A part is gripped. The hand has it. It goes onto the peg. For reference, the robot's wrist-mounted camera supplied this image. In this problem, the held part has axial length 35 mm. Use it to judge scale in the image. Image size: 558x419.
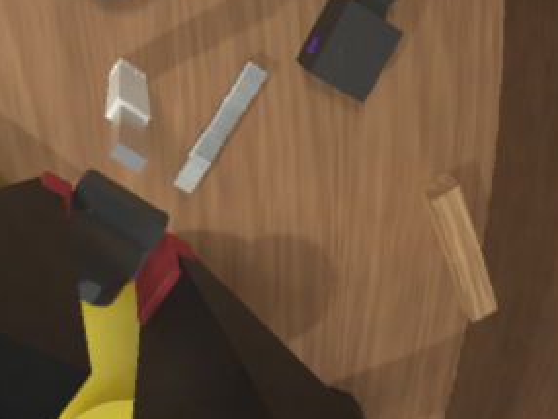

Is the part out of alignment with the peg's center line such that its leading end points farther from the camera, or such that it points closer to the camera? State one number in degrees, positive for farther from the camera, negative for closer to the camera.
3

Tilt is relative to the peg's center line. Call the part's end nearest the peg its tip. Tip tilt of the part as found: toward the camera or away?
As found, the tip is tilted 3° away from the camera.

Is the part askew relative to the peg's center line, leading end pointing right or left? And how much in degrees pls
Right, 10°

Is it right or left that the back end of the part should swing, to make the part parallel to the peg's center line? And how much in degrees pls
Right, 10°
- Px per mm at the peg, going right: 3.3
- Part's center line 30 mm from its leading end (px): (84, 273)
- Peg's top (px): (129, 158)
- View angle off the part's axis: 24°
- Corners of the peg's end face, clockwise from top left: (118, 142), (148, 160), (138, 173), (109, 155)
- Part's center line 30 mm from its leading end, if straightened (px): (109, 283)

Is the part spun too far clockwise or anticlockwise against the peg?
anticlockwise

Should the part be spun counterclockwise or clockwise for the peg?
Clockwise

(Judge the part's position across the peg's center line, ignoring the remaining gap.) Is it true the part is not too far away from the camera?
Yes

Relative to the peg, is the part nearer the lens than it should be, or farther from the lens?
Nearer
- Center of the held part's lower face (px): (113, 218)
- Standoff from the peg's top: 48.2 mm
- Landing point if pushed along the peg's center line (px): (116, 151)
